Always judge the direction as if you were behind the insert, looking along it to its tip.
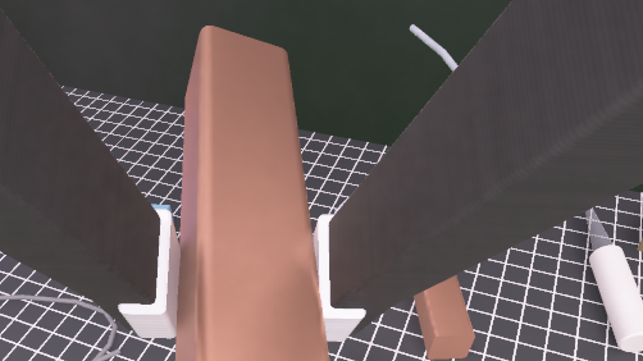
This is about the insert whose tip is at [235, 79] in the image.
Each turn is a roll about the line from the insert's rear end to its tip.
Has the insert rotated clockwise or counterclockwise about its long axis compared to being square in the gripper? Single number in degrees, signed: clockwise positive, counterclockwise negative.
16
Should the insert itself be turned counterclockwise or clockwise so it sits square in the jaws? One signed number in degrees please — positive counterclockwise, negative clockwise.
16
